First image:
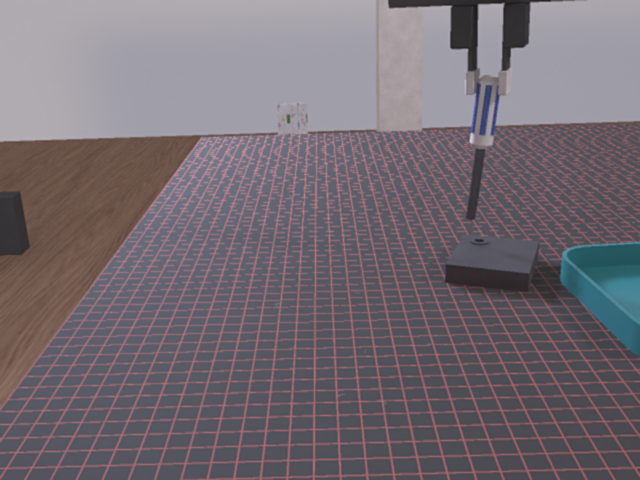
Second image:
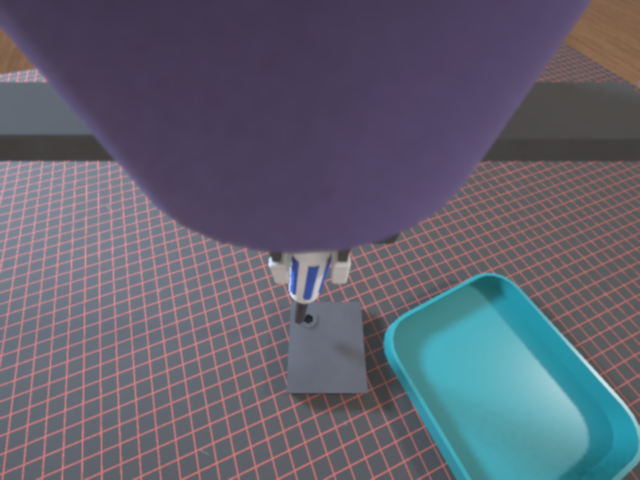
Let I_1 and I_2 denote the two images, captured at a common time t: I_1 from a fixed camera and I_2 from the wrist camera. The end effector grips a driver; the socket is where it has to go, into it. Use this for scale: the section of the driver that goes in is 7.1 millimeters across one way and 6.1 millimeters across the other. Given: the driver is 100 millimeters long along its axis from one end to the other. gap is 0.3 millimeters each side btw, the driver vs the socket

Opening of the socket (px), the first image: [479, 240]
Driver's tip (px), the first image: [470, 218]
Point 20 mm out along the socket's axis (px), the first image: [480, 214]
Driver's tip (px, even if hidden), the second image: [299, 319]
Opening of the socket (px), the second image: [308, 318]
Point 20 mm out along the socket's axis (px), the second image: [308, 311]
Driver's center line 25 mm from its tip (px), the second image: [301, 307]
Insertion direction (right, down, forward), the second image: [-0.02, 0.49, 0.87]
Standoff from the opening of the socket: 17.5 mm
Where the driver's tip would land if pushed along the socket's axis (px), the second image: [300, 325]
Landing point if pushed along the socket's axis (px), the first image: [469, 241]

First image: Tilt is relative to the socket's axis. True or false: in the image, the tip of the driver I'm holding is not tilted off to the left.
False

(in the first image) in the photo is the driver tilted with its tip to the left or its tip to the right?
left

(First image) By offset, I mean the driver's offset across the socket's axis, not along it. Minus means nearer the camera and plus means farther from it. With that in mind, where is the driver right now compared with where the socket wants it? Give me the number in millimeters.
-3.9 mm

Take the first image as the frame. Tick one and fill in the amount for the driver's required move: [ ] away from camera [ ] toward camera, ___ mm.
Away from camera, 3.9 mm

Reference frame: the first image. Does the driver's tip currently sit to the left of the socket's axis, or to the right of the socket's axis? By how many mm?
6.7 mm left

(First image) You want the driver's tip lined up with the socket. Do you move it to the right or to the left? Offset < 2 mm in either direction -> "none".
Right
